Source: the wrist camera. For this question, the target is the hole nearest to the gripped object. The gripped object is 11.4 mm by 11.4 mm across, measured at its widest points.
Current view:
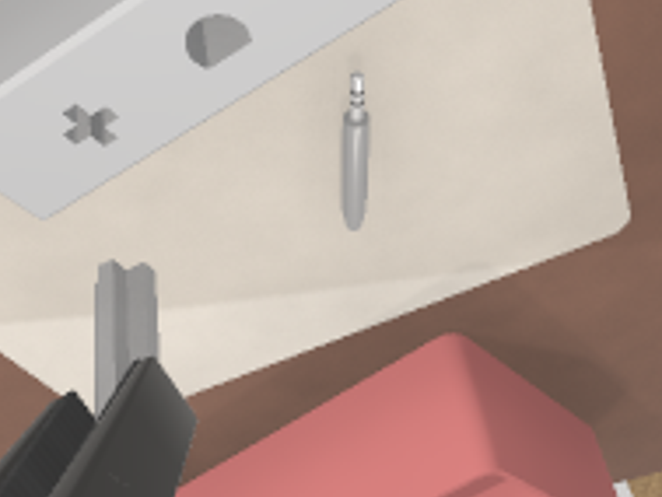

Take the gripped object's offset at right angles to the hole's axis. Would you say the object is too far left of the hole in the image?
No

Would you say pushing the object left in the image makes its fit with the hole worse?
No

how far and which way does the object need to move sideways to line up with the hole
4.8 mm left

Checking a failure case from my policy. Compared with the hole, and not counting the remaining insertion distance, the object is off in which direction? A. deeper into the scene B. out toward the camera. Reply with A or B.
A

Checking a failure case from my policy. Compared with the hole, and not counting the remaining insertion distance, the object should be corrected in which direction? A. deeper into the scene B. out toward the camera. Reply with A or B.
B

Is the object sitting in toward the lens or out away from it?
out
